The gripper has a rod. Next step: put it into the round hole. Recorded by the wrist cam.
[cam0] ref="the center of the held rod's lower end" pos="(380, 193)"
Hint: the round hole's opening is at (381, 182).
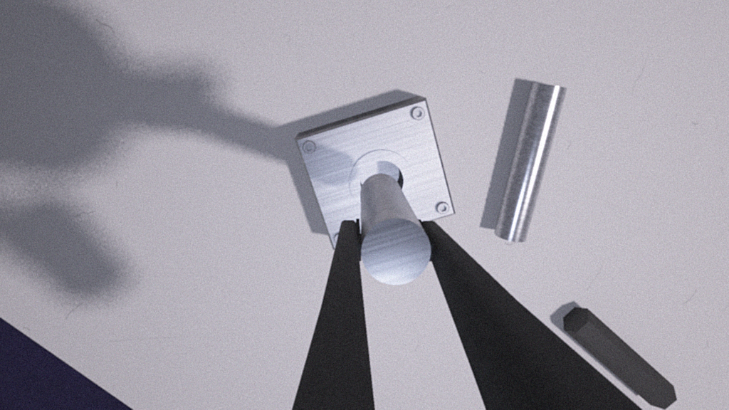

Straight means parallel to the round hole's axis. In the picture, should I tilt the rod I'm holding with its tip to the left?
Yes
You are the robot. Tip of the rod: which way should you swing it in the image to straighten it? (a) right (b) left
b
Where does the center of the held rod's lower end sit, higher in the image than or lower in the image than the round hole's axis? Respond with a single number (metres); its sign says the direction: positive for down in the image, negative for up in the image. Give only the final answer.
-0.0020
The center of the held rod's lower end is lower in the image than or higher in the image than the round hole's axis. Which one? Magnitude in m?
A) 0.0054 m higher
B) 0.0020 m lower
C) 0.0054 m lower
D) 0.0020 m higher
D
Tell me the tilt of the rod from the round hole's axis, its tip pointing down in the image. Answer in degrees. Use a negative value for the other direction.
5
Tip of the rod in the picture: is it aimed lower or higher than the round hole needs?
lower
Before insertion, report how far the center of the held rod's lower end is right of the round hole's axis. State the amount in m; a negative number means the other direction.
-0.0028
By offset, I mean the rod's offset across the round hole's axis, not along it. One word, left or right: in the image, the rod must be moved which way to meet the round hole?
right
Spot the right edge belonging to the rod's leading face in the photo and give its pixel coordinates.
(400, 193)
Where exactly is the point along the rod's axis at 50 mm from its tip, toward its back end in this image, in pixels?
(388, 223)
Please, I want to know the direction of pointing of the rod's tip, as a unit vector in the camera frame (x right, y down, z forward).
[-0.01, -0.20, 0.98]
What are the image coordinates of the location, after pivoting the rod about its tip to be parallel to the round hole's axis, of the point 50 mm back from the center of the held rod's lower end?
(393, 237)
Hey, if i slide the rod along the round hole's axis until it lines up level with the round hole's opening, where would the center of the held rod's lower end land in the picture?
(376, 178)
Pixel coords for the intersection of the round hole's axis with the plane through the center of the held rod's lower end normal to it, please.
(387, 198)
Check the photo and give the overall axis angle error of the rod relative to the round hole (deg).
5°
